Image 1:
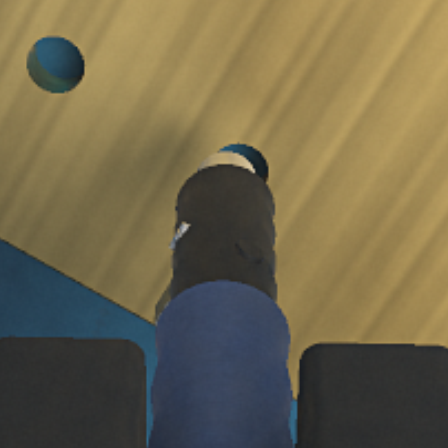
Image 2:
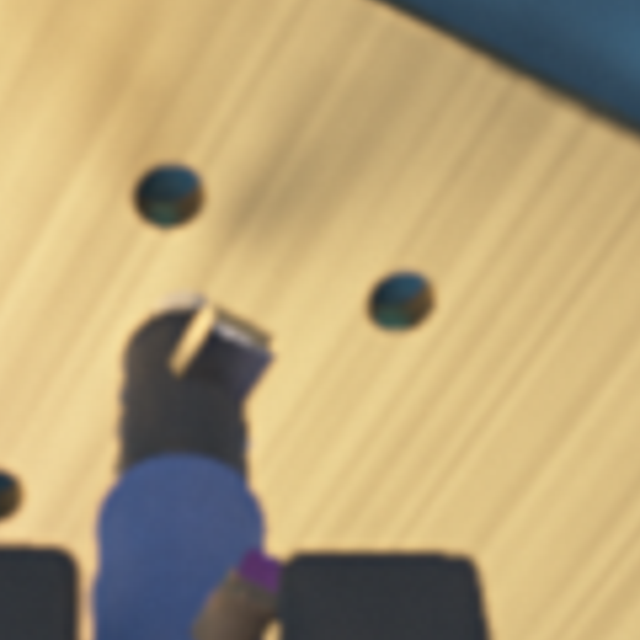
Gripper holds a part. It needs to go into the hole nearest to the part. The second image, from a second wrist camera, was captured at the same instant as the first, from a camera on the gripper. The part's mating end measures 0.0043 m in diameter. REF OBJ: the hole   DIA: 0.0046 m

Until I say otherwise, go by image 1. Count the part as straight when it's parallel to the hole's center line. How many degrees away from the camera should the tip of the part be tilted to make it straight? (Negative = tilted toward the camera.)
3°
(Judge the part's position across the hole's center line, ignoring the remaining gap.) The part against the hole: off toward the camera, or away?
toward the camera
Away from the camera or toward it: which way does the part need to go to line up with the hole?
away
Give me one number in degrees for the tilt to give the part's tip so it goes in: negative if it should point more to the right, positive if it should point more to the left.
-8°
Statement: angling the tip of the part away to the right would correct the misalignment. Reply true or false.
true
